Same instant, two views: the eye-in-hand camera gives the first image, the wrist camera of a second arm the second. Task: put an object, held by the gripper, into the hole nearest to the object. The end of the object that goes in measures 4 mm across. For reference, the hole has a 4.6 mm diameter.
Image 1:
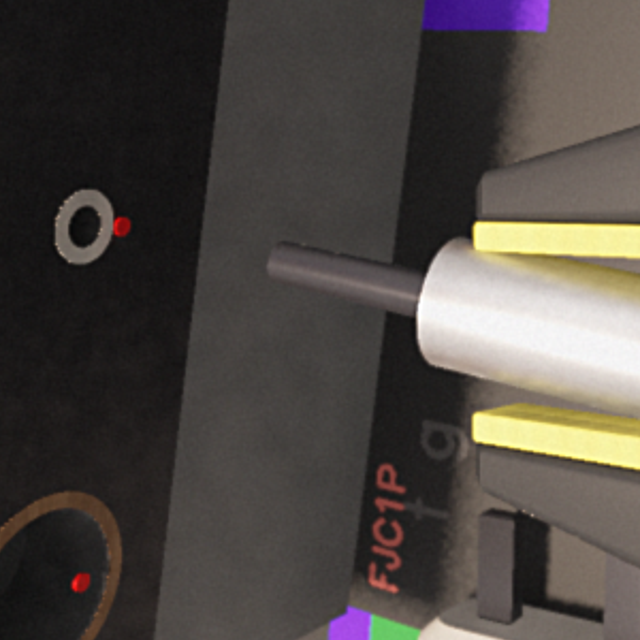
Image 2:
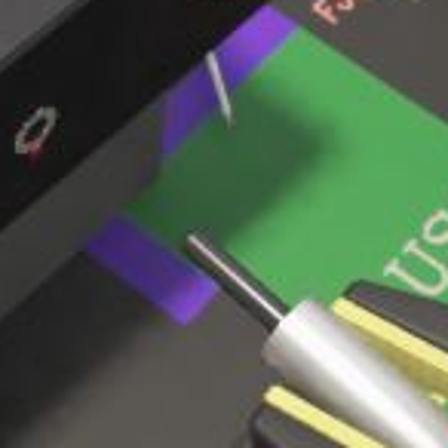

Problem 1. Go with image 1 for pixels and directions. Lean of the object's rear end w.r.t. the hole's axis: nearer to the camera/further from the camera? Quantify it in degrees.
3 degrees further

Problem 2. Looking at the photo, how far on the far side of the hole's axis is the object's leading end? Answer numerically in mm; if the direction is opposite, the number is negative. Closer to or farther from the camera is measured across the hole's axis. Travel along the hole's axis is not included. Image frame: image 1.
-2.0

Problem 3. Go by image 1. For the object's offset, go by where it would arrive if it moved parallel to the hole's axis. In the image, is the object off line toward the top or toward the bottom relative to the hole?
Toward the top

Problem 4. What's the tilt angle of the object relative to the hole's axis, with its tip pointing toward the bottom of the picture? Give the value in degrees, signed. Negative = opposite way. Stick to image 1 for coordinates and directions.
-1
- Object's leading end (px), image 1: (275, 260)
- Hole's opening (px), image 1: (84, 226)
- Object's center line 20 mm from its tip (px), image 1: (471, 306)
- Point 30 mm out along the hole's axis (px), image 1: (312, 277)
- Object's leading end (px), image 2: (187, 237)
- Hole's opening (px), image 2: (35, 130)
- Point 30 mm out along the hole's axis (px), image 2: (197, 263)
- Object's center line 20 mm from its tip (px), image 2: (300, 338)
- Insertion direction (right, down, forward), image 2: [-0.73, -0.57, 0.38]
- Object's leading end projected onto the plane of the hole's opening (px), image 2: (41, 117)
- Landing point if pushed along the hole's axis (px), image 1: (72, 216)
